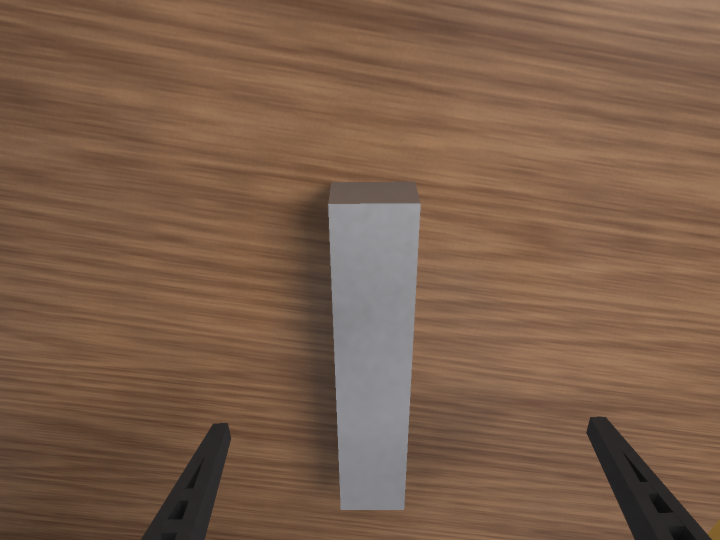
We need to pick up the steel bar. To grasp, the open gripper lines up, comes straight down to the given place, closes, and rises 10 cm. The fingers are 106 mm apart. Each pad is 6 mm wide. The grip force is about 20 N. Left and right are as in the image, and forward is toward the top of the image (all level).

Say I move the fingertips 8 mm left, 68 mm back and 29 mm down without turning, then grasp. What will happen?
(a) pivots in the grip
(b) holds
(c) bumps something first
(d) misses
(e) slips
d
